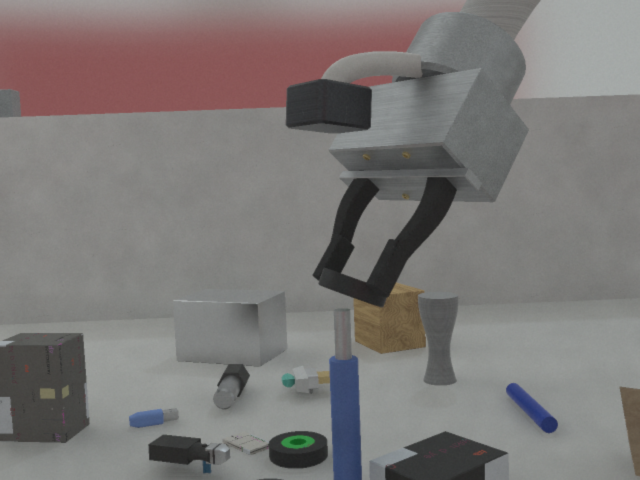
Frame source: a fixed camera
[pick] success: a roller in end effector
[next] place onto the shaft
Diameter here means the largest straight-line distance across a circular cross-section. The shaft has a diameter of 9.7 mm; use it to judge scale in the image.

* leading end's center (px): [350, 296]
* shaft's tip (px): [341, 310]
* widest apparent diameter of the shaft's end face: 17 px
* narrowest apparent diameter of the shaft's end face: 3 px
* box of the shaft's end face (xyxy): [333, 308, 350, 311]
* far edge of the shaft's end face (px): [341, 308]
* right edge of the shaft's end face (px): [350, 309]
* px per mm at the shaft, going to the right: 1.7
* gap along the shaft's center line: 8 mm
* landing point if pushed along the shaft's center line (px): [350, 310]
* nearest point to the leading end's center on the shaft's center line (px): [341, 296]
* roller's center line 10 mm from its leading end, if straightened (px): [349, 279]

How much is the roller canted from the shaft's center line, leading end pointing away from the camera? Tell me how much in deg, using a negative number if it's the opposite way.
-9.3

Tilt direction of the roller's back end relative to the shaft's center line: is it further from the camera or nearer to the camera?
further

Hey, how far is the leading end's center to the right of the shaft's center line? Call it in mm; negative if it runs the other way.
5

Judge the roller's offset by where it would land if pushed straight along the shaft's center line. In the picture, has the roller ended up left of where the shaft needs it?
No

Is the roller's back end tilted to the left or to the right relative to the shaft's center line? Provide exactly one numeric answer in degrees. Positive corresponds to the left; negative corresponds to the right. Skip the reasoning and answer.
-21.6

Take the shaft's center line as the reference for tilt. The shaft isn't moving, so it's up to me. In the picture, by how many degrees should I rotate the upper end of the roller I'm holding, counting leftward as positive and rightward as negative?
21.6°

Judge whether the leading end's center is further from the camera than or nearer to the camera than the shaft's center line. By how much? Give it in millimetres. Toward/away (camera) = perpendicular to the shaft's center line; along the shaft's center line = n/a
Unclear from this view: probably between 11 mm nearer and 1 mm further. A closer look or another angle would help.
